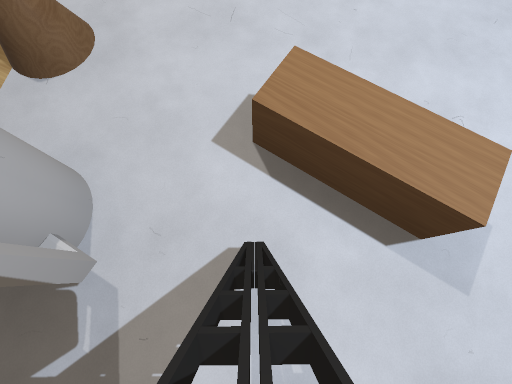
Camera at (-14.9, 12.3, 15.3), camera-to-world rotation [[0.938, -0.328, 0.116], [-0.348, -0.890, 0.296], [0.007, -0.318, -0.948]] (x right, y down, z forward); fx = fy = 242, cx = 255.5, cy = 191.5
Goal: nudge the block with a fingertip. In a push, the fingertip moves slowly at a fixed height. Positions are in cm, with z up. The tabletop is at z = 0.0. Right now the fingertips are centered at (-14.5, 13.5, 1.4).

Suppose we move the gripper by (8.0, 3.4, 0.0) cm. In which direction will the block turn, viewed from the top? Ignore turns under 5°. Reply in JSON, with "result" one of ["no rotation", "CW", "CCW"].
{"result": "no rotation"}

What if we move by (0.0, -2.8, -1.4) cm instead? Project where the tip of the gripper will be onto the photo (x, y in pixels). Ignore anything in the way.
(271, 298)
